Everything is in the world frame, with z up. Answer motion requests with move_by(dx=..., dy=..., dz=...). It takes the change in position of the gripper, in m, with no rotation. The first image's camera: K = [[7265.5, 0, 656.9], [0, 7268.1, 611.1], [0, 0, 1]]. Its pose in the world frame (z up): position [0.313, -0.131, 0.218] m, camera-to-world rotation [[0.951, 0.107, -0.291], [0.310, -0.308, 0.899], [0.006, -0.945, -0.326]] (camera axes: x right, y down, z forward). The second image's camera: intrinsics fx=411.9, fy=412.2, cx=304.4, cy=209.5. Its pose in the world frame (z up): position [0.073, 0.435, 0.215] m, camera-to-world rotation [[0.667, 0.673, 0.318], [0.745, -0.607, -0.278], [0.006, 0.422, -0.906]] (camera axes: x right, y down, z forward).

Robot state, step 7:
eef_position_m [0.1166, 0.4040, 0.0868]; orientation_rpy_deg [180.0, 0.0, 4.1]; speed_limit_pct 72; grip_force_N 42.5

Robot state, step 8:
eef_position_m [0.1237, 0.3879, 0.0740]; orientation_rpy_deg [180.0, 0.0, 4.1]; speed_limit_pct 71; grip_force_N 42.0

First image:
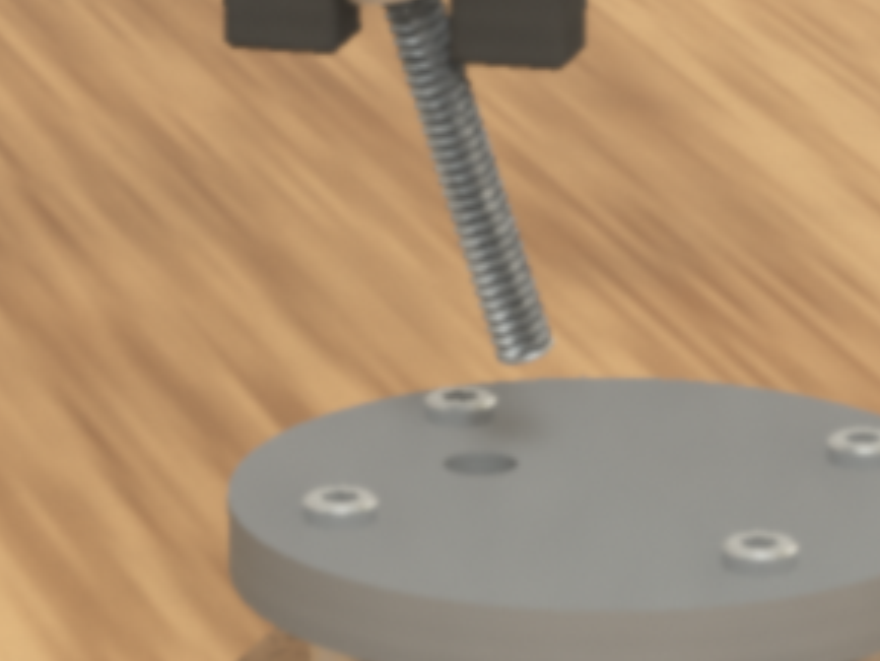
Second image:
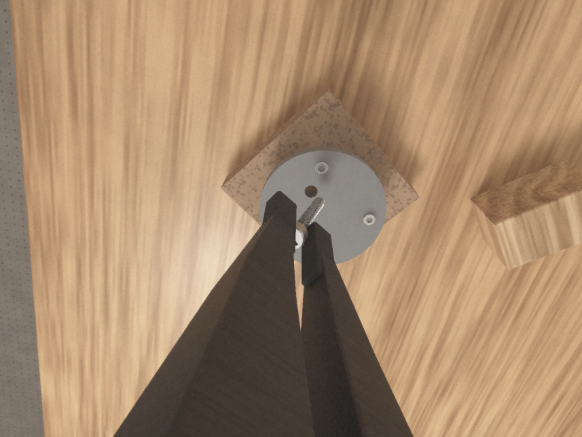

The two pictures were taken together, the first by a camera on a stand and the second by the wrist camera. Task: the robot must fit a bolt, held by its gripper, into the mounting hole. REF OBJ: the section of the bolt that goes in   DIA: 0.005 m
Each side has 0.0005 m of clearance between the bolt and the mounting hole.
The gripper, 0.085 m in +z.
move_by(dx=0.0000, dy=0.0000, dz=0.0850)
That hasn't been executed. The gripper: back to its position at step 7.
move_by(dx=-0.0071, dy=0.0161, dz=0.0128)
